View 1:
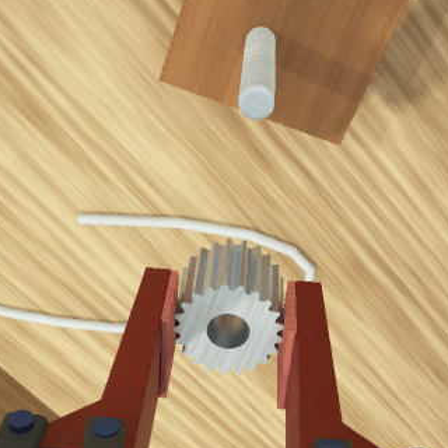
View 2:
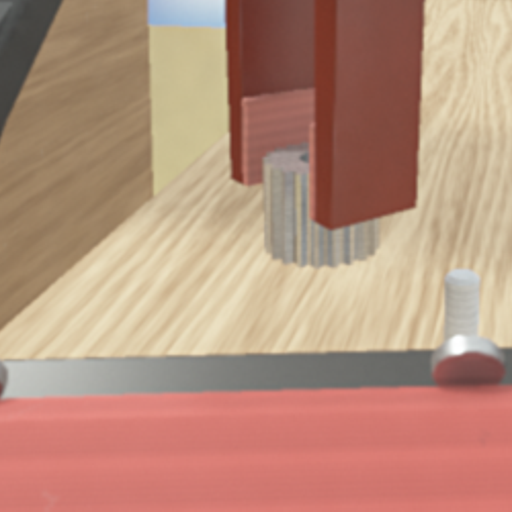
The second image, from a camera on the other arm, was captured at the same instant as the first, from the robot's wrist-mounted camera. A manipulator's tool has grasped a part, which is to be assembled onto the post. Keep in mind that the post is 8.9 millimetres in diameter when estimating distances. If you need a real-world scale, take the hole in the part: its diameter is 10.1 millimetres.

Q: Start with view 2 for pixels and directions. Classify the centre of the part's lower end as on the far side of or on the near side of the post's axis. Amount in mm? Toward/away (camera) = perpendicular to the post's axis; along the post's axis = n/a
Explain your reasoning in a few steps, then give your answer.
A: View 2: leading end at [322, 245], post at [462, 274]
View 1: leading end at [232, 283], post at [256, 104]
Let g be the gap along the axis, d the offset away from view 2's camera, and s the offset to the right in view 2
s ≈ -33.5 mm
In view 2 it looks 5.0 mm out along the axis: 0.92 g + 0.4 d + 0.03 s = 5.0
In view 1 it looks -2.9 mm across the axis (right is positive): -0.77 d + 0.64 s = -2.9
Solving: g = 17.0 mm, d = -24.1 mm
So: near side, 24.1 mm
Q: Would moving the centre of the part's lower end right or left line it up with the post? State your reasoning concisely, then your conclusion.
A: Leading end at [322, 245], post at [462, 274]
Gap along the axis ≈ 16.9 mm
Pushed straight on, it lands at [322, 315]
Its miss has a component of 139.1 px left
Scale that way ≈ 4.15 px/mm
Offset = 139.1 / 4.15 = 33.5 mm
So: right
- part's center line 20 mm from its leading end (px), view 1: [228, 329]
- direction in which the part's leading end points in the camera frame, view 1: [0.09, -0.56, 0.82]
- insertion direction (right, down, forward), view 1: [0.09, -0.56, 0.82]
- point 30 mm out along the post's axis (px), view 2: [465, 160]
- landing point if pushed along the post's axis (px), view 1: [235, 250]
